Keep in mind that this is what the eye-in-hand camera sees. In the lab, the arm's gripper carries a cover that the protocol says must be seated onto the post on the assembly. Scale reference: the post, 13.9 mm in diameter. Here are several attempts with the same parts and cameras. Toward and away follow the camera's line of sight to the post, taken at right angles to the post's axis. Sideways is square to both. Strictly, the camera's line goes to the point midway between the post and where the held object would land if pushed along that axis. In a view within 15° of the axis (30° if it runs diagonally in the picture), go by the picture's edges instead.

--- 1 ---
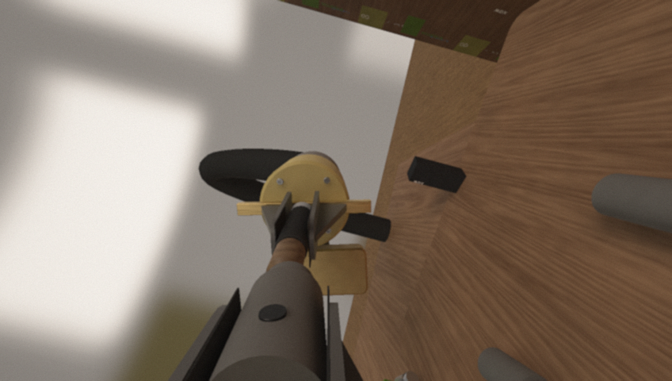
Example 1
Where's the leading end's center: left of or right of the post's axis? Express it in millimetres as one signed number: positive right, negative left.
3.1

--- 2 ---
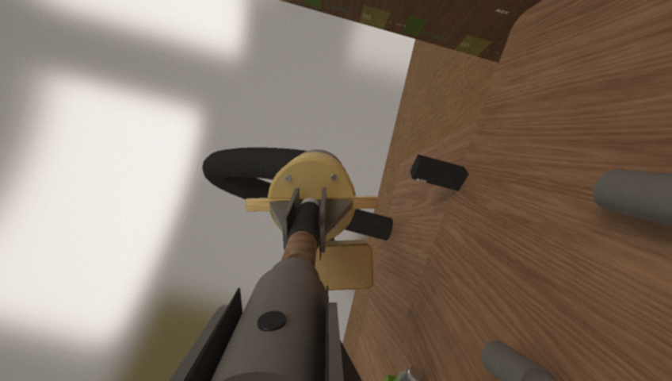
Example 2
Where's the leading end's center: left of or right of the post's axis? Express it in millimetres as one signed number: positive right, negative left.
0.0

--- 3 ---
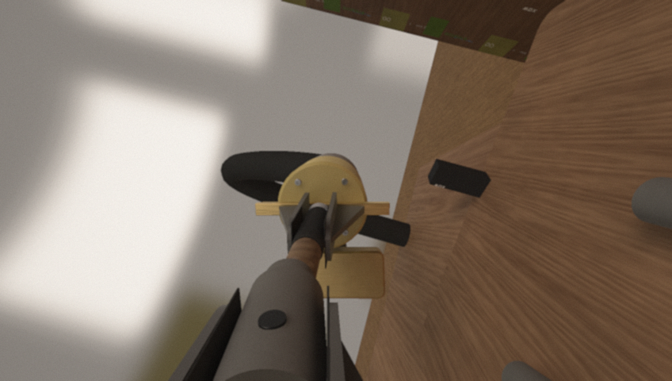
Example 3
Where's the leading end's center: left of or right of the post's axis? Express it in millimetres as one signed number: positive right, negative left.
-2.1

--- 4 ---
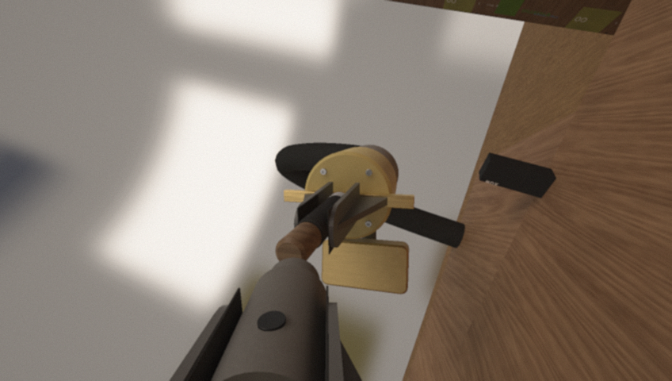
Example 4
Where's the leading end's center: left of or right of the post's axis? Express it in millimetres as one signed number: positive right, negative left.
7.9

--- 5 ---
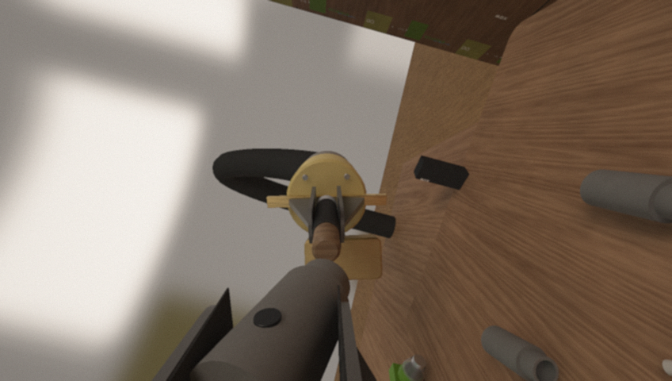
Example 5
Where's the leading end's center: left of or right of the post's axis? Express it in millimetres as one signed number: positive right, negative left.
-0.2

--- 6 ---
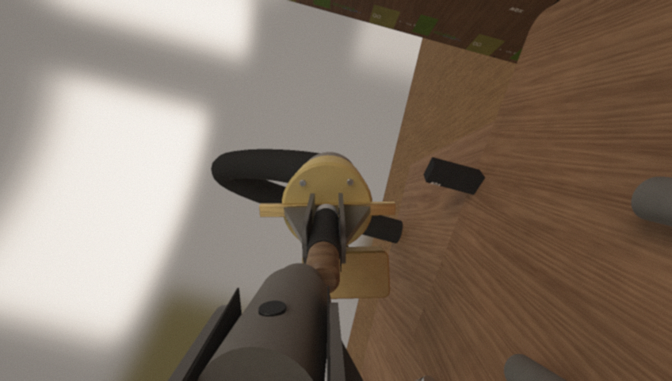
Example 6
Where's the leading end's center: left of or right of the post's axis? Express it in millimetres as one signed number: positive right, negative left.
-7.5
